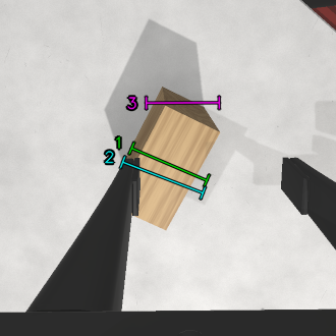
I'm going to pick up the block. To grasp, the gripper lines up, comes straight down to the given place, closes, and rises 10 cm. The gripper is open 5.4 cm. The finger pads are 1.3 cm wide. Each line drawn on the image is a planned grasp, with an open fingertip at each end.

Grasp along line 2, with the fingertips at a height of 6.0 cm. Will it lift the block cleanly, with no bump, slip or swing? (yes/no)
no
